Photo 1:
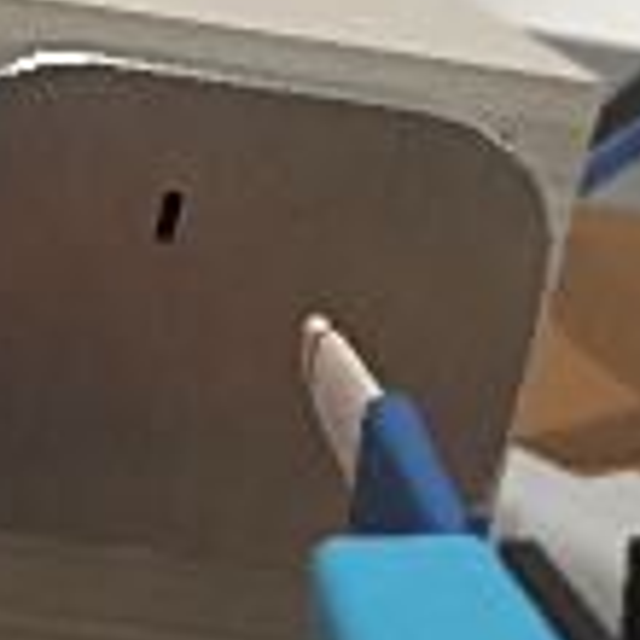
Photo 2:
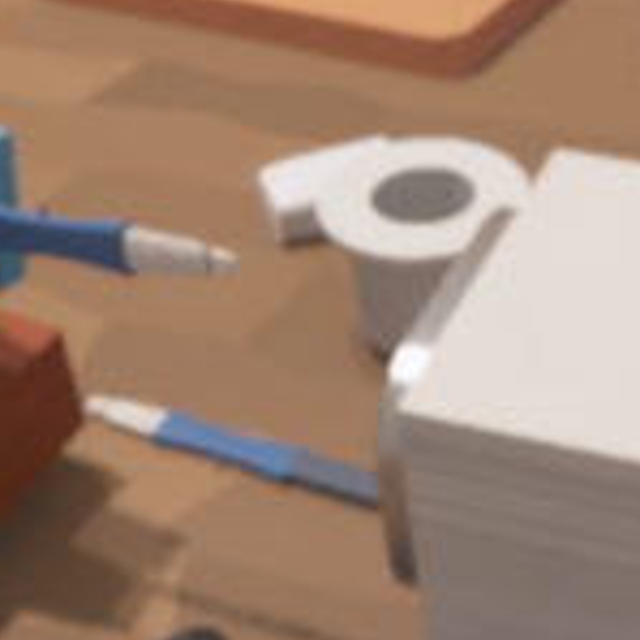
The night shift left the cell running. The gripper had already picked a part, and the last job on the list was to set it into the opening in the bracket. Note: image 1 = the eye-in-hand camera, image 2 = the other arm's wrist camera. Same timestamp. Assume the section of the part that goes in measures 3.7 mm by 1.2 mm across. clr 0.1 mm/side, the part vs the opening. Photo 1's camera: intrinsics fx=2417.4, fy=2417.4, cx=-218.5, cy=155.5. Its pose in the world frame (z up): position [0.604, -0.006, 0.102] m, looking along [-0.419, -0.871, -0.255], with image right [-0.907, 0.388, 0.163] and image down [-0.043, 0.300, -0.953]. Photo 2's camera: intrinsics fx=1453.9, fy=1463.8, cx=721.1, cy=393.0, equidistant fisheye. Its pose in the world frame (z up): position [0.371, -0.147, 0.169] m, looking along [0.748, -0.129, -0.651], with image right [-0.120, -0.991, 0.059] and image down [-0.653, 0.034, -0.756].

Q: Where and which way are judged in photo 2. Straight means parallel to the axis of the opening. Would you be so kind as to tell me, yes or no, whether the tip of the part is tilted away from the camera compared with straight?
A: No

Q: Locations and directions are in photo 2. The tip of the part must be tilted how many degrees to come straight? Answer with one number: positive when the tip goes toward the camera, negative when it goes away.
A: -4°

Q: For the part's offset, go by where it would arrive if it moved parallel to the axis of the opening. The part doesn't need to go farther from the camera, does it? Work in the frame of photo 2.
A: Yes, it does.

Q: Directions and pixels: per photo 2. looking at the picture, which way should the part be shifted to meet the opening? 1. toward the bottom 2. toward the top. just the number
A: 1

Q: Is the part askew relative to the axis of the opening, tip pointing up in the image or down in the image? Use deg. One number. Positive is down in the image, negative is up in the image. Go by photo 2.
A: -1

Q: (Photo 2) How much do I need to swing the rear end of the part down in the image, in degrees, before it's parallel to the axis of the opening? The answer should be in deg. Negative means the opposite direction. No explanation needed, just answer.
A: -1

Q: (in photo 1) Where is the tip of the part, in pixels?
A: (308, 336)

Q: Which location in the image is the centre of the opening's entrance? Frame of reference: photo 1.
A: (168, 218)

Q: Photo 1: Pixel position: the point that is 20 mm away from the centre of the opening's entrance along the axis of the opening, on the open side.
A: (237, 314)

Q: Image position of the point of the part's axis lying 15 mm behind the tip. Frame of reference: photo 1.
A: (374, 453)

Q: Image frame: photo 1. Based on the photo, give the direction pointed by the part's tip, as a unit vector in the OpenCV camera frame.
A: [-0.01, -0.32, 0.95]

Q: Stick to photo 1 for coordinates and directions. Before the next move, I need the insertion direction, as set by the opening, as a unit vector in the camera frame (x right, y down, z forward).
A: [-0.05, -0.27, 0.96]

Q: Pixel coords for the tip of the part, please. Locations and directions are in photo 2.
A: (234, 266)

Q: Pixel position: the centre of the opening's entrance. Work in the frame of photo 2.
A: (463, 322)

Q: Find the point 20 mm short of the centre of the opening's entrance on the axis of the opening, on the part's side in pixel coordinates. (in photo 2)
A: (316, 294)

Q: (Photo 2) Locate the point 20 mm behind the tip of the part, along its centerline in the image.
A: (109, 246)

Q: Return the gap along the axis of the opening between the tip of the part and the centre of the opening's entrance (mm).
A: 31.0 mm

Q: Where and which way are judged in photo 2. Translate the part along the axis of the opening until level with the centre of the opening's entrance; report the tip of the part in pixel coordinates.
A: (460, 309)

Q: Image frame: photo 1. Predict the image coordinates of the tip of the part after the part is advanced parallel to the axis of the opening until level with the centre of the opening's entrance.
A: (188, 182)
